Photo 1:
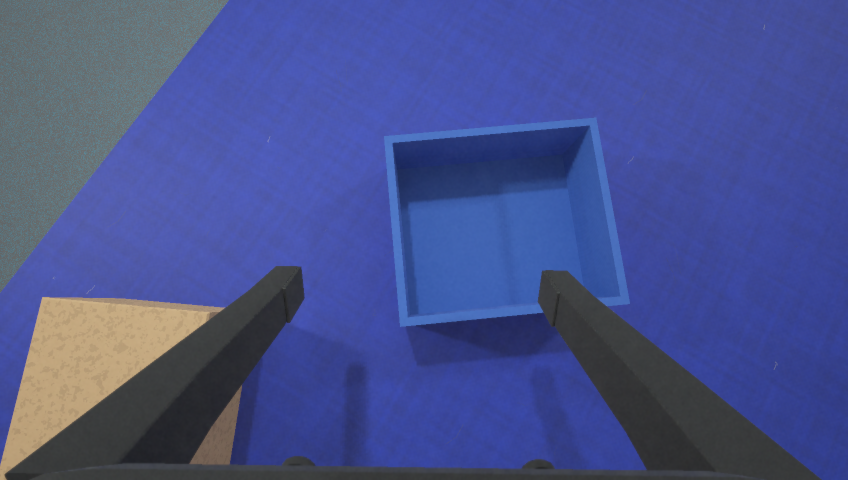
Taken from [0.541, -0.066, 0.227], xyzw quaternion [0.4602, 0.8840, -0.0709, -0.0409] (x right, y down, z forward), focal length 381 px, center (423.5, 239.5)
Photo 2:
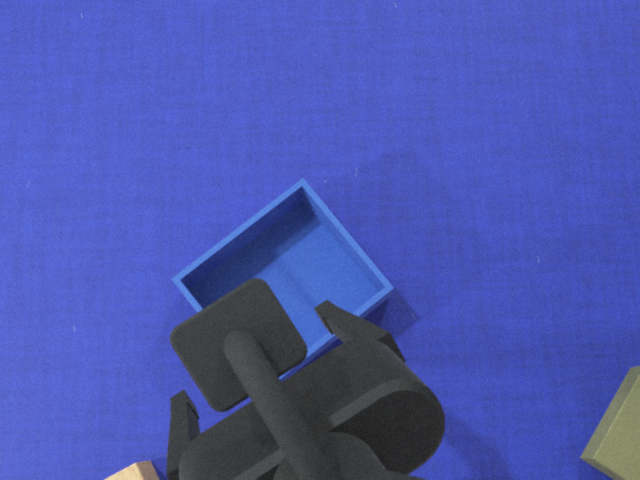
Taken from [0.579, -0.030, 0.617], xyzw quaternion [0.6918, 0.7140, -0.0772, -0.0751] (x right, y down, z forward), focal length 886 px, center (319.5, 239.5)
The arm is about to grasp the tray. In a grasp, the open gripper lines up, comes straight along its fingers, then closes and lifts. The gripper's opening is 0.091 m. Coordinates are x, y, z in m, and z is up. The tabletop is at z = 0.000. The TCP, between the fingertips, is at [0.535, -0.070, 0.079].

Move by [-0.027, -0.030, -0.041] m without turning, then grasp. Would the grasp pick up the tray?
Yes
